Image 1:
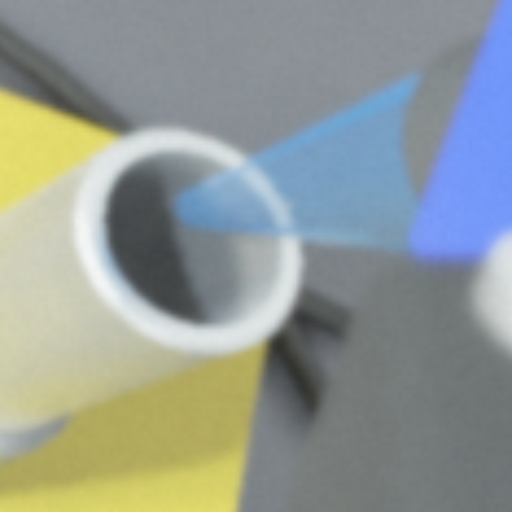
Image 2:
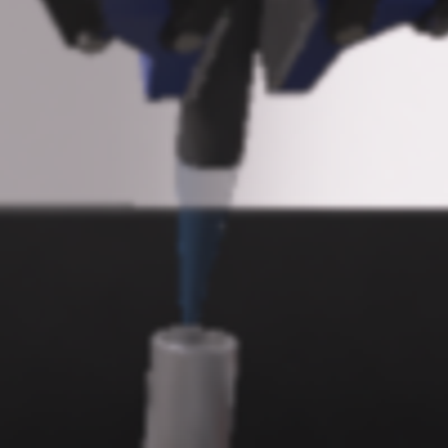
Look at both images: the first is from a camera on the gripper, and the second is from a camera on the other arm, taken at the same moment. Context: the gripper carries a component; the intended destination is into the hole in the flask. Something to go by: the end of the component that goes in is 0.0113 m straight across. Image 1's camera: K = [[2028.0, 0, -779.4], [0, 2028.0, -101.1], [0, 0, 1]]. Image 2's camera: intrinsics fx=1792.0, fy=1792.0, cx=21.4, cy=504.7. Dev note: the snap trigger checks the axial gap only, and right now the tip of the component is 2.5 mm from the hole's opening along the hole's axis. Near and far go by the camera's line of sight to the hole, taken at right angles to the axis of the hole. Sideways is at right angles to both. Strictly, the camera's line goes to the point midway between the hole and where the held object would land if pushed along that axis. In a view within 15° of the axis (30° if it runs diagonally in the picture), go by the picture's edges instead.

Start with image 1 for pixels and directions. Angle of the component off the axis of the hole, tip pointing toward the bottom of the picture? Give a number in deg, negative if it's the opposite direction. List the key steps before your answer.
Tip at (193, 208)
20 mm back along its center line: (375, 178)
If it were straight, that would be at (367, 118)
The difference has a component of 57.1 px toward the bottom of the picture
At about 18.77 px/mm, that's 57.1 / 18.77 = 3.0 mm
Its rear end leans asin(3.0 / 20) = 9° that way, so its tip points toward the top of the picture
Final answer: -9

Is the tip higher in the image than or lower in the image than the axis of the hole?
Higher

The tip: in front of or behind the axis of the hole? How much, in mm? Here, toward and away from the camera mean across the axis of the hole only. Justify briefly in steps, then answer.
Image 1: tip at (193, 208), hole at (192, 236)
Image 2: tip at (189, 324), hole at (195, 339)
Let g be the gap along the axis, d the offset away from image 1's camera, and s the offset downward in image 1
s ≈ -1.5 mm
In image 1 it looks 1.0 mm out along the axis: 0.53 g + 0.85 d + 0.01 s = 1.0
In image 2 it looks 2.6 mm out along the axis: 0.97 g + 0.16 d - 0.19 s = 2.6
Solving: g = 2.4 mm, d = -0.3 mm
Final answer: 0.3 mm in front

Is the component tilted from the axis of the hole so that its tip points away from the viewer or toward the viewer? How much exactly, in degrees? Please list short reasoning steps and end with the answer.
Tip at (193, 208)
20 mm back along its center line: (375, 178)
If it were straight, that would be at (367, 118)
The difference has a component of 24.7 px toward the viewer
At about 15.21 px/mm, that's 24.7 / 15.21 = 1.6 mm
Its rear end leans asin(1.6 / 20) = 5° that way, so its tip points away from the viewer
Final answer: 5° away
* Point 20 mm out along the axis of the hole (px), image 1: (363, 152)
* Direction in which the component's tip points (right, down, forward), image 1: [-0.05, 0.24, 0.97]
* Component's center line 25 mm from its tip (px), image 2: (204, 195)
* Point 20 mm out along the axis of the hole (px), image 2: (203, 231)
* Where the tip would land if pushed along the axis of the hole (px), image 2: (188, 337)
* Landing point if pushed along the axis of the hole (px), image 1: (175, 218)
